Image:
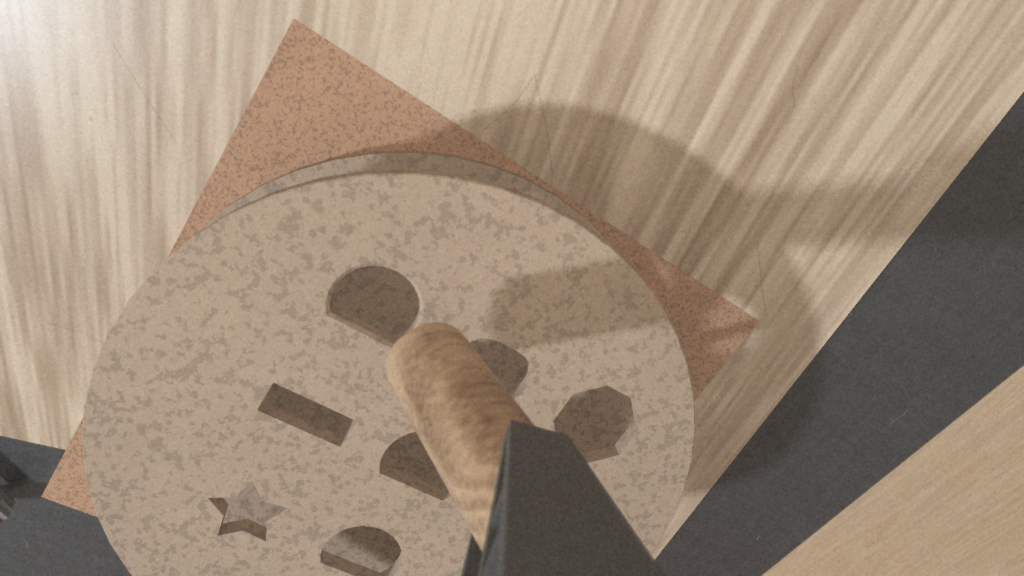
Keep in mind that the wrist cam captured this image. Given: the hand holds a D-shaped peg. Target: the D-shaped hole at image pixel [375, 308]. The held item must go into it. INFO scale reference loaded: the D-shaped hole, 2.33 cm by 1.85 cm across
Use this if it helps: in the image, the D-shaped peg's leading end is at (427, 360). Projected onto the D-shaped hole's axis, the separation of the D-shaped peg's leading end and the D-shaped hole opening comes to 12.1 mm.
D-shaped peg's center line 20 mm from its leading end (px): (458, 407)
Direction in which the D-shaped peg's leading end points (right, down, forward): [-0.46, -0.45, 0.77]
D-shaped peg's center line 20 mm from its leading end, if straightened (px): (428, 401)
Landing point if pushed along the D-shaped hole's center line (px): (427, 340)
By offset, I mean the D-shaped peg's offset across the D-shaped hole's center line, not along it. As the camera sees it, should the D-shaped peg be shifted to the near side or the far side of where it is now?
the near side
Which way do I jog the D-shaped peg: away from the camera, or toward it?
toward
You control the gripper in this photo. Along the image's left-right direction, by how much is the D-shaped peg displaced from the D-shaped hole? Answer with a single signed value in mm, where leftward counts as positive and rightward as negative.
-14.3 mm
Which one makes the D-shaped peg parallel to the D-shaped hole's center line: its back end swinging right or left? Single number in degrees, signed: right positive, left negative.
-21
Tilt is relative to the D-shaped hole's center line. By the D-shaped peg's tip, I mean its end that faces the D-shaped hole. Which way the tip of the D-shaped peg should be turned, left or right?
It should be turned to the right.
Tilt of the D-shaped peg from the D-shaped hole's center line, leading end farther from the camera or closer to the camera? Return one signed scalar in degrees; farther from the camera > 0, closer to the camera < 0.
-6
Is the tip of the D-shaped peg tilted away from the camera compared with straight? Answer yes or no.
no
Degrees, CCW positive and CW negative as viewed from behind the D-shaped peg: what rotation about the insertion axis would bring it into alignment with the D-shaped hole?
-16°
